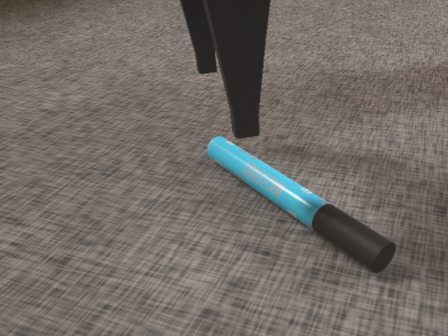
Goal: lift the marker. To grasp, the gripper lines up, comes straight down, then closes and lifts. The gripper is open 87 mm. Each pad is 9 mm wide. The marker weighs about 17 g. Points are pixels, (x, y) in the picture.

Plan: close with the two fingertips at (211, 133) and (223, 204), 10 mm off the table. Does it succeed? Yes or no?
No
